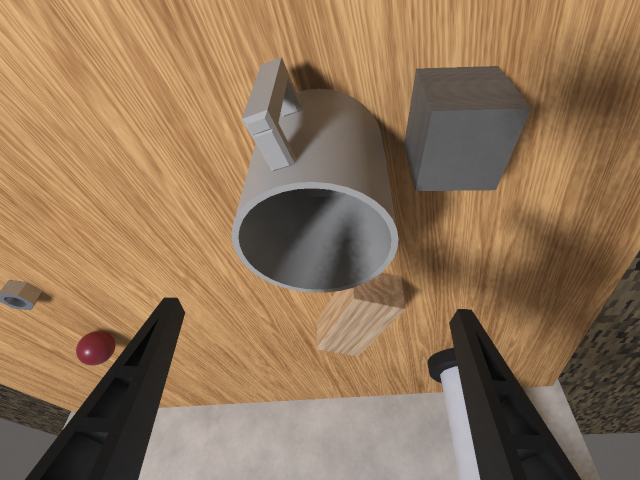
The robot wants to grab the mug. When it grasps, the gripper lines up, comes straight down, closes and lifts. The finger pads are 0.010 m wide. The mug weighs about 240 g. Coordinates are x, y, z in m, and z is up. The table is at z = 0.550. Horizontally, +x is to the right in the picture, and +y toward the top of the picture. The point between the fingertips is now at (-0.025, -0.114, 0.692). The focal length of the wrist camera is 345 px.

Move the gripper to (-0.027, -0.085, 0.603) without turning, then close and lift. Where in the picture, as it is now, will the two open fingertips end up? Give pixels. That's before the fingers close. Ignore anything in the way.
(213, 110) and (424, 118)

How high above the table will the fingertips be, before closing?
0.053 m

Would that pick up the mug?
Yes
